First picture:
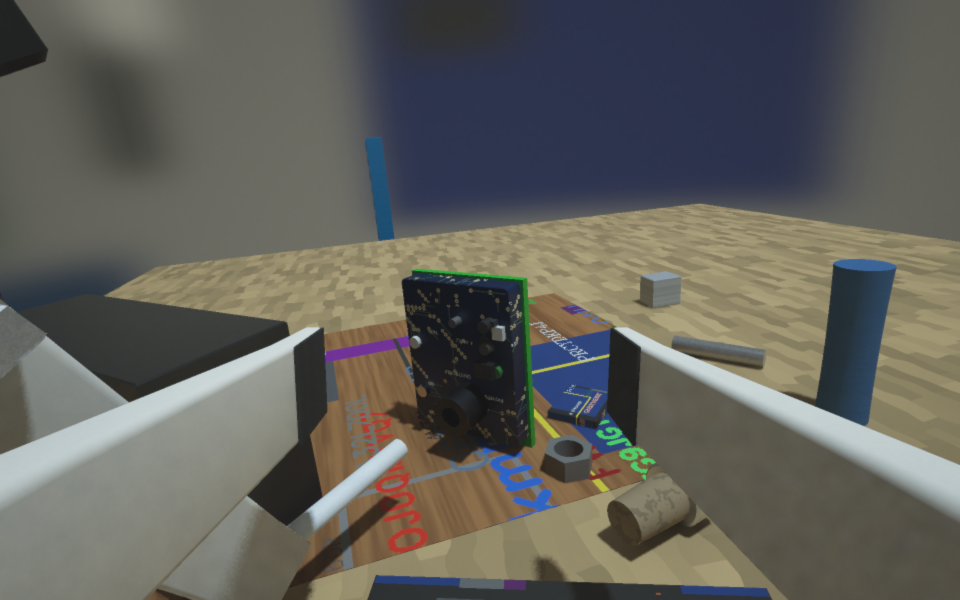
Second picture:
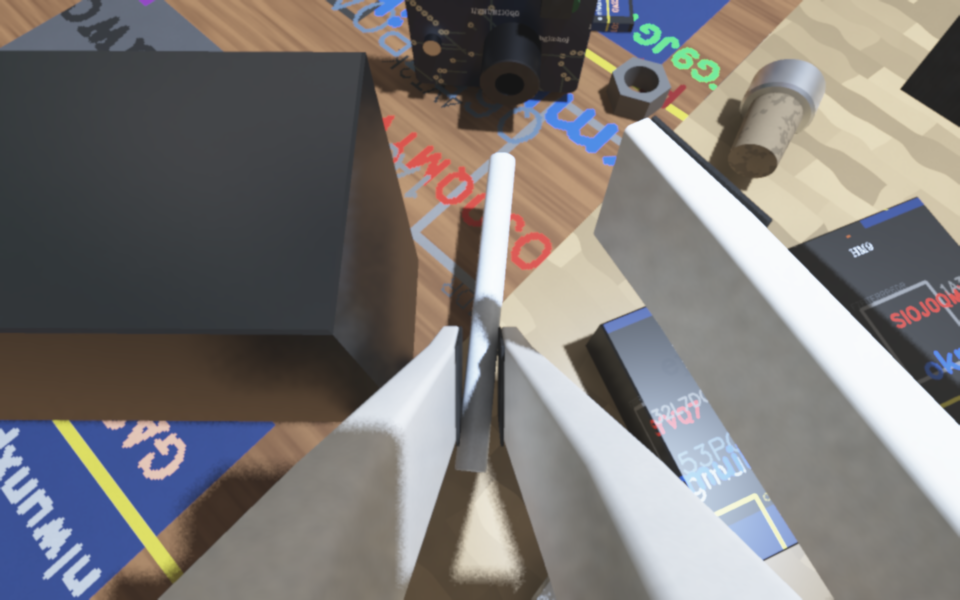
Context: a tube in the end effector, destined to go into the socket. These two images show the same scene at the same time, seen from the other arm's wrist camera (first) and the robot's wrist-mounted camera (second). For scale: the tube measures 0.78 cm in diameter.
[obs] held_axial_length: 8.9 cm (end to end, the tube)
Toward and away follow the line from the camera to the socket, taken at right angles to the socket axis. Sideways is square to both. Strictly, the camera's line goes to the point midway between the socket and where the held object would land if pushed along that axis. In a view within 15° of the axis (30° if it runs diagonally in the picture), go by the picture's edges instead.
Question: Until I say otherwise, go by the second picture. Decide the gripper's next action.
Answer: Tilt the tube's rear end 3 degrees nearer to the camera, pivoting on its leading end. Move the tube 4.1 mm further from the camera. Then slide it straight in.

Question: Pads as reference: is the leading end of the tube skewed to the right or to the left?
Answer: Right
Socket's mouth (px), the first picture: (450, 417)
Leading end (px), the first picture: (400, 447)
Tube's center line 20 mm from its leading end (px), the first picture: (364, 477)
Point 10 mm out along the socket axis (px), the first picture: (437, 428)
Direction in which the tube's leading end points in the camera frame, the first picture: [0.57, -0.33, 0.75]
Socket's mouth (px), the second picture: (509, 84)
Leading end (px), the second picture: (502, 160)
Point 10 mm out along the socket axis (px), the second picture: (507, 108)
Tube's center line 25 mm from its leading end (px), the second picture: (494, 235)
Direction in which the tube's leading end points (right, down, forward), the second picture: [0.10, -0.94, 0.32]
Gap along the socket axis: 33.5 mm
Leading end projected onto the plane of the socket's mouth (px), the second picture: (509, 75)
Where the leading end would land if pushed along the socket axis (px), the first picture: (449, 409)

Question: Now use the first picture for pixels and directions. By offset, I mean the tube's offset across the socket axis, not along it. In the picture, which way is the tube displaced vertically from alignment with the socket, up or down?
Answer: Up

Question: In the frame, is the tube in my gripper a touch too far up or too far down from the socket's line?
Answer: up

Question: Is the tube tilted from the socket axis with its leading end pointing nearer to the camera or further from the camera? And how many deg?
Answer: 2 degrees nearer

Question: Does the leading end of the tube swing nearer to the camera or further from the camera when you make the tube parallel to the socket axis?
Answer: Further
